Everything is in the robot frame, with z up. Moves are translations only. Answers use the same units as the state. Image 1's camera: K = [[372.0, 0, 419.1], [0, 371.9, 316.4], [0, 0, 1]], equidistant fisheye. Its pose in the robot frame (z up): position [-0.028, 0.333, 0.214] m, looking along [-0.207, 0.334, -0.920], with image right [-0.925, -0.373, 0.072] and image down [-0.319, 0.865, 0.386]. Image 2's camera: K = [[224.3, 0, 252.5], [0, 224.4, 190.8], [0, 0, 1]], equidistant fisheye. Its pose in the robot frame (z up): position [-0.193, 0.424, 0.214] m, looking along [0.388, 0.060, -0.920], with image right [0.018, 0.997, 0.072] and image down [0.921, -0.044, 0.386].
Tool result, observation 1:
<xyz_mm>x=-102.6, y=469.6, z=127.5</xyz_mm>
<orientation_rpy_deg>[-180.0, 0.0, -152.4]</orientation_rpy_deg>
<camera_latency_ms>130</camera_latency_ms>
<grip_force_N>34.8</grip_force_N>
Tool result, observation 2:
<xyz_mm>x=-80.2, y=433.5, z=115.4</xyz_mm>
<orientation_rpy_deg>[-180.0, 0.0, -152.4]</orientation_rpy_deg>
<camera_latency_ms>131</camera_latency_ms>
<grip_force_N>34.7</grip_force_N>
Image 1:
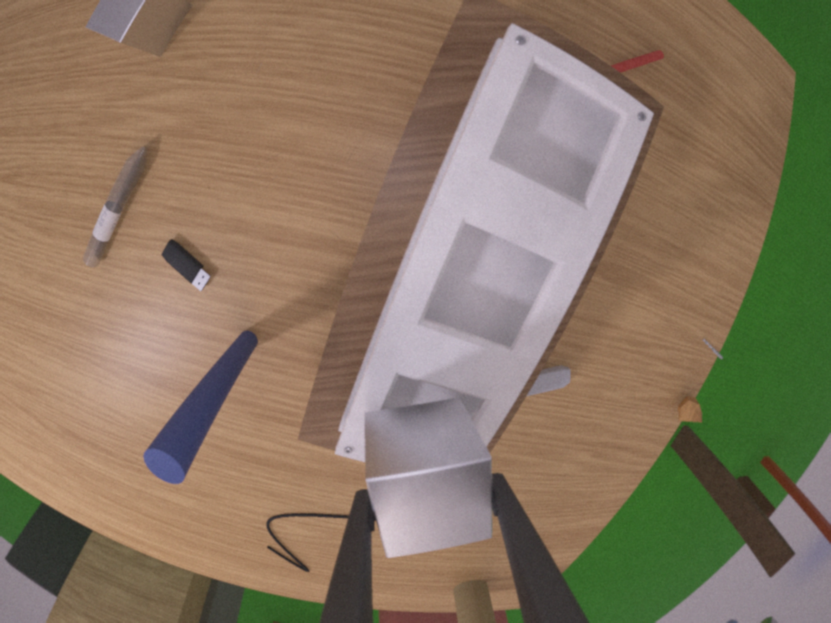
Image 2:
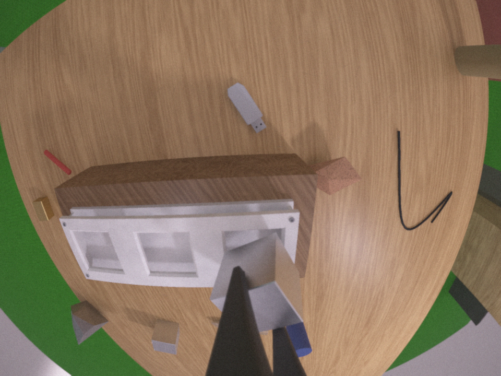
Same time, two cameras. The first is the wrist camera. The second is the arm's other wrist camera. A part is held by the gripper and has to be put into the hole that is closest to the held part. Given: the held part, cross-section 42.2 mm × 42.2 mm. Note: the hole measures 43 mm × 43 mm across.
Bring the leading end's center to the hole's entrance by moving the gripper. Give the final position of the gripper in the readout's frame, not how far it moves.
x=-82.8, y=427.5, z=107.8
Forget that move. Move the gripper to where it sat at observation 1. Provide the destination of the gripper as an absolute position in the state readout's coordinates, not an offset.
x=-102.6, y=469.6, z=127.5
